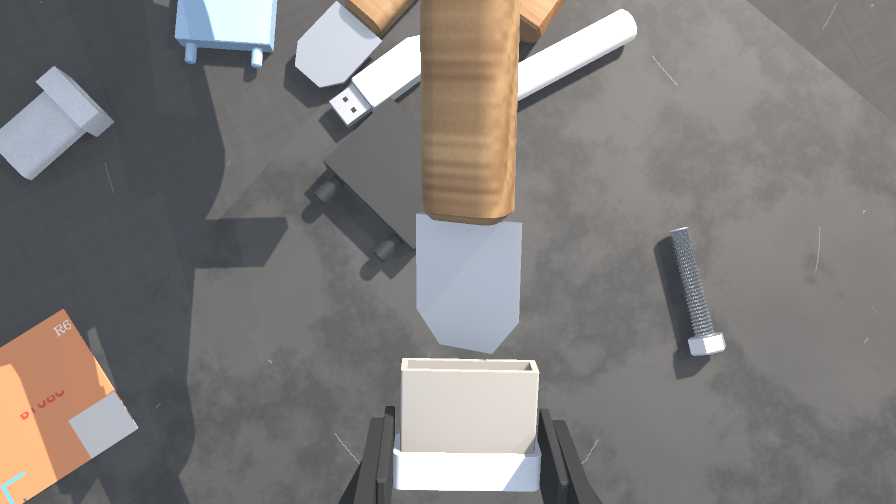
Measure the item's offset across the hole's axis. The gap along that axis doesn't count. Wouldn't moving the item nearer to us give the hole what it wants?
Yes

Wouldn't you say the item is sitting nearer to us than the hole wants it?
No

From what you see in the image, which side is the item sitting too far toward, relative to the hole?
The left

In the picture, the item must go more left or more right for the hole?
More right

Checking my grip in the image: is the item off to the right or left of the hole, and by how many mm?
Left, 0.9 mm

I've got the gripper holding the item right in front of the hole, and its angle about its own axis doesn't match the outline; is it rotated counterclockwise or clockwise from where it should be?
It's rotated 26° clockwise from where it should be.

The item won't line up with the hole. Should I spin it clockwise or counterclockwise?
Spin it 26° counterclockwise.

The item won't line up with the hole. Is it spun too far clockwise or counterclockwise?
It's spun 26° too far clockwise.

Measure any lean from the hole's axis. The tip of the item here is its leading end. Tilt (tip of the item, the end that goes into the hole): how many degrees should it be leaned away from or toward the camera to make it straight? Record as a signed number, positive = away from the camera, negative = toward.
-3°
